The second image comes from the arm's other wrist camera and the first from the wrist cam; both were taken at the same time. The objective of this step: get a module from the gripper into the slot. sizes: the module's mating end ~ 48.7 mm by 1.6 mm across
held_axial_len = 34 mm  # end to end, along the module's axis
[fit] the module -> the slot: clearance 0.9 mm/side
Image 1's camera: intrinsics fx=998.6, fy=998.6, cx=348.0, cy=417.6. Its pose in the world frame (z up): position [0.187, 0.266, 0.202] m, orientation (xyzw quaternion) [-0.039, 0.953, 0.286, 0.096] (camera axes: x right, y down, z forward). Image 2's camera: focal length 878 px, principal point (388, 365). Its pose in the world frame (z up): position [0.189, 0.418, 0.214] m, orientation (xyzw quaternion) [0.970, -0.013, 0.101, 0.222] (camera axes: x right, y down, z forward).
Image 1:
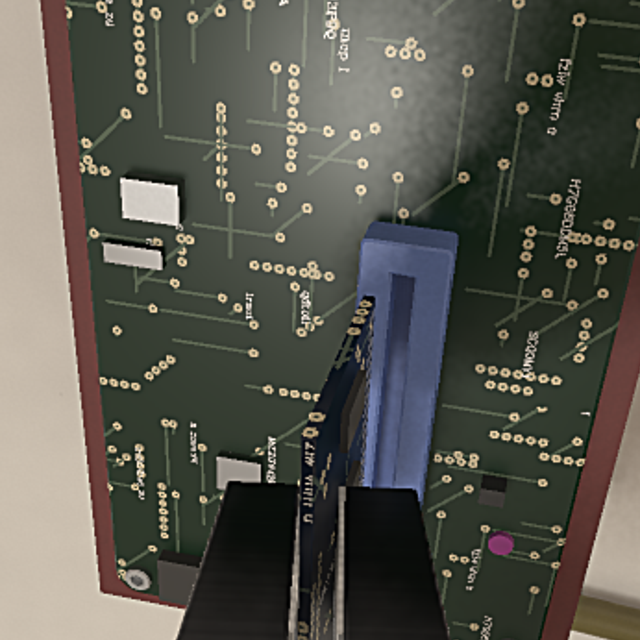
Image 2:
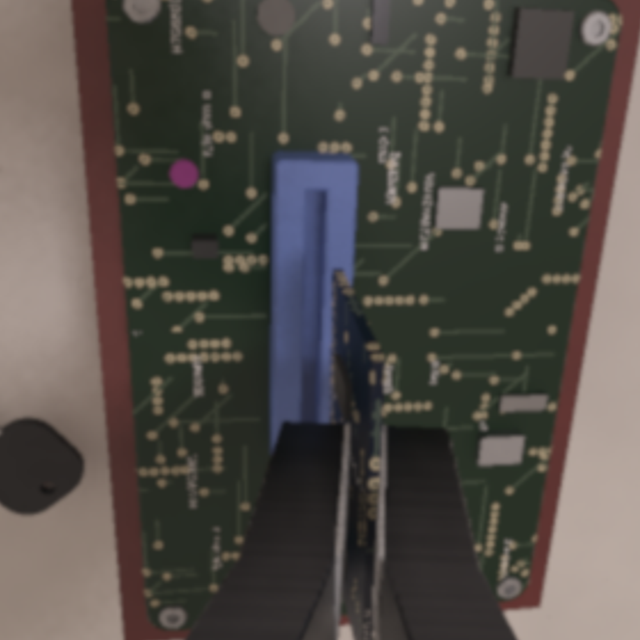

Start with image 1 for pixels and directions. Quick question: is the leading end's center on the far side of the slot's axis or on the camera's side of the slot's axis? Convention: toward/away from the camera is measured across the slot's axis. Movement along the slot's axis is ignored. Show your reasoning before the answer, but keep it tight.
Image 1: leading end at (360, 447), slot at (388, 419)
Image 2: leading end at (334, 408), slot at (312, 330)
Let g be the gap along the axis, d the offset away from image 1's camera, and s the offset to the right in image 1
s ≈ -2.6 mm
In image 1 it looks 5.2 mm out along the axis: 0.56 g + 0.83 d + 0.01 s = 5.2
In image 2 it looks 13.2 mm out along the axis: 0.41 g - 0.8 d - 0.43 s = 13.2
Solving: g = 18.0 mm, d = -5.9 mm
Answer: Camera's side

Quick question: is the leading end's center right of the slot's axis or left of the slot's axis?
Left

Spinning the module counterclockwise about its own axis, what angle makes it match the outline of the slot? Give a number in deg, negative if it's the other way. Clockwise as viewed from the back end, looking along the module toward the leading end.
-1

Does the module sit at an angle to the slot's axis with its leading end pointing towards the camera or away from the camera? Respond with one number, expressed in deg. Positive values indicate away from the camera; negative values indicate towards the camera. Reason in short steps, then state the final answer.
Leading end at (360, 447)
30 mm back along its center line: (311, 590)
If it were straight, that would be at (311, 590)
The difference has a component of 0.0 px away from the camera
At about 6.06 px/mm, that's 0.0 / 6.06 = 0.0 mm
Its back end leans asin(0.0 / 30) = 0° that way
Answer: 0
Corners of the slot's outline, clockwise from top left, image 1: (391, 275), (415, 278), (385, 539), (366, 536)
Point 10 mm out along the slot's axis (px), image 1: (377, 454)
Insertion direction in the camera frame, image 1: [0.21, -0.54, 0.82]
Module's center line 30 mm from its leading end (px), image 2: (367, 513)
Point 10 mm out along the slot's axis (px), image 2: (320, 354)
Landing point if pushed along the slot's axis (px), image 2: (320, 362)
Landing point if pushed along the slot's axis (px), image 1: (382, 384)
